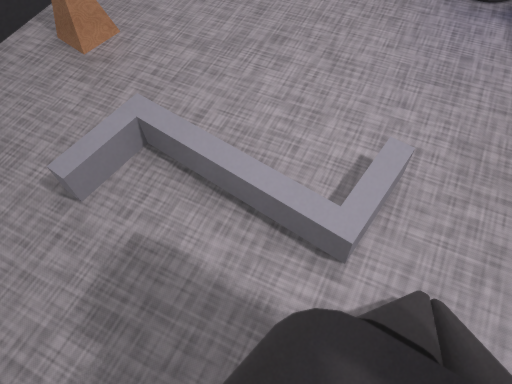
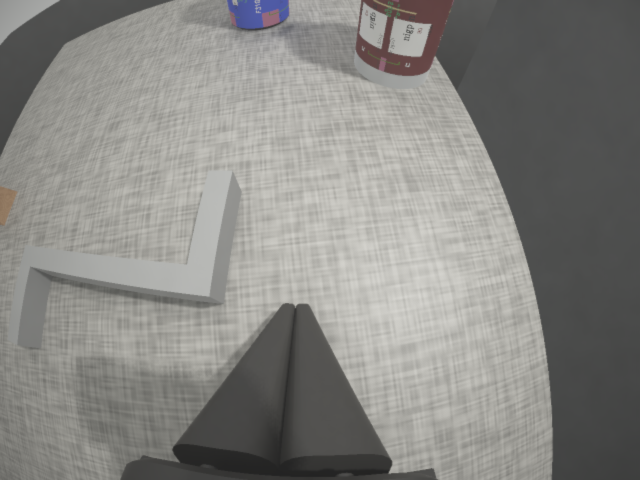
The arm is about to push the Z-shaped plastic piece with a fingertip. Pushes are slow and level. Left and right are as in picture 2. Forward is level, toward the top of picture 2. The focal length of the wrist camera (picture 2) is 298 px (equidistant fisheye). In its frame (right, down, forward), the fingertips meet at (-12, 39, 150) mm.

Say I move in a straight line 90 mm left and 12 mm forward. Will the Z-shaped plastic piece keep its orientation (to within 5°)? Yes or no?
Yes

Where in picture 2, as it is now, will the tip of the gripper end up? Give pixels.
(146, 285)
